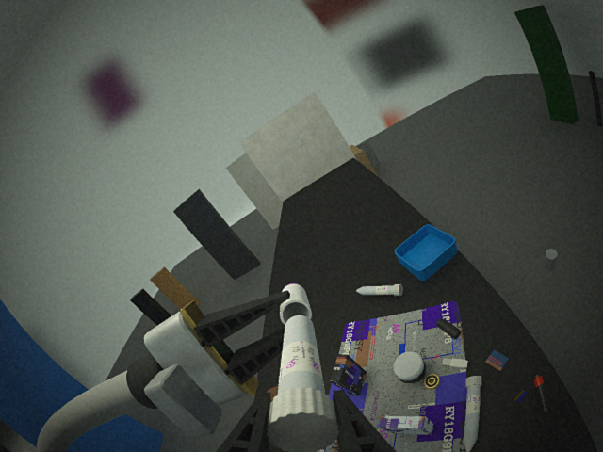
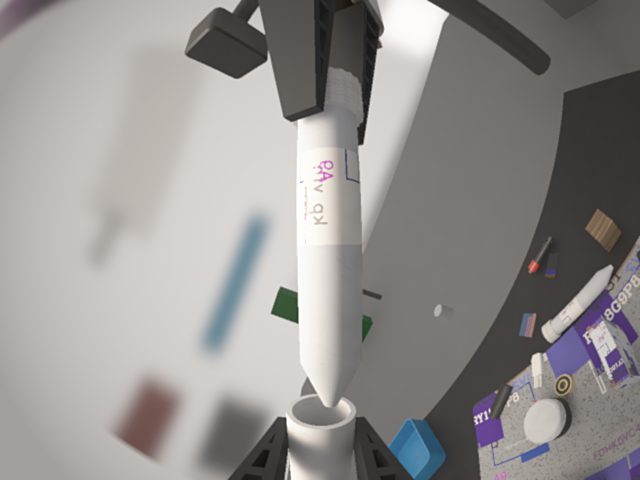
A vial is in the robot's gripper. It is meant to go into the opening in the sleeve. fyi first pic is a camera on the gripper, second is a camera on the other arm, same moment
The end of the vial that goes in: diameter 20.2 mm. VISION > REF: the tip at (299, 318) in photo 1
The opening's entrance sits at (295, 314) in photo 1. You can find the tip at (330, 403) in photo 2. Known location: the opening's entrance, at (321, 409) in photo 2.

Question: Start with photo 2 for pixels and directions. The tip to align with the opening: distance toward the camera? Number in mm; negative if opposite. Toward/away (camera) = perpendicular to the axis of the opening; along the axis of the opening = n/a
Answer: +1
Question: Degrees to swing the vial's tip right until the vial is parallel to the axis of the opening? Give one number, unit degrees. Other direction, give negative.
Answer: -1
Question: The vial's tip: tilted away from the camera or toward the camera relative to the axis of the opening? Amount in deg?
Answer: away, 2°
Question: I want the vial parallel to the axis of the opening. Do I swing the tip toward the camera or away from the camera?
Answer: toward
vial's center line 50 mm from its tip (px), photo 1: (300, 350)
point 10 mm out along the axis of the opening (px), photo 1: (296, 319)
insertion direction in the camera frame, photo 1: [-0.06, 0.01, 1.00]
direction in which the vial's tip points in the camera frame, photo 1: [-0.02, -0.01, 1.00]
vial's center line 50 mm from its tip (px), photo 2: (330, 265)
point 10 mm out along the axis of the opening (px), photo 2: (321, 386)
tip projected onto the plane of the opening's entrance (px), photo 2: (330, 408)
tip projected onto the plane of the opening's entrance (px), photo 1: (299, 317)
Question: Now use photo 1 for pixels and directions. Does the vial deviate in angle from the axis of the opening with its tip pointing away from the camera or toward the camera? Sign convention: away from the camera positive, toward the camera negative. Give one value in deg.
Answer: 0
